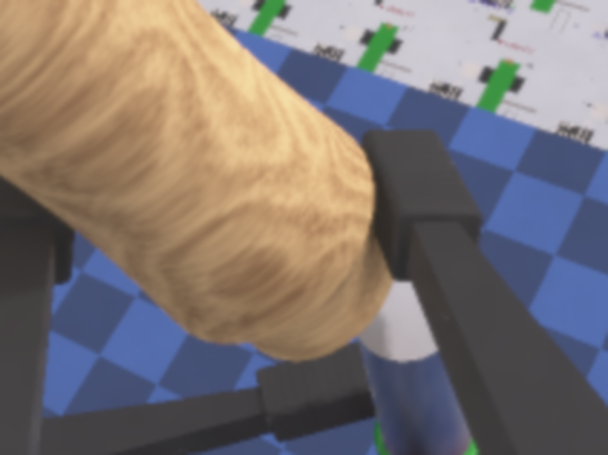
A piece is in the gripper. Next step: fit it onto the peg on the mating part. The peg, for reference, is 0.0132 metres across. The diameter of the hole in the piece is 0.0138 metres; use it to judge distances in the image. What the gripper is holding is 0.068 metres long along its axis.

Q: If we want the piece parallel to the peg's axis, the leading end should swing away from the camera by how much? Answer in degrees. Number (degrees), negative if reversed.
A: -4
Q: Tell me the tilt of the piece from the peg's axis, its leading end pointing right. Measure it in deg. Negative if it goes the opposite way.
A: 22
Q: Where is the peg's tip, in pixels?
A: (404, 318)
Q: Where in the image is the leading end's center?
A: (313, 274)
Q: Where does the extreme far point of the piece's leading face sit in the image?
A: (297, 203)
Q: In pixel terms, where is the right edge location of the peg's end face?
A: (454, 308)
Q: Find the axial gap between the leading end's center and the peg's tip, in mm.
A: 15.1 mm
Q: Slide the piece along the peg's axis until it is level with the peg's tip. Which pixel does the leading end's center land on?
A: (332, 343)
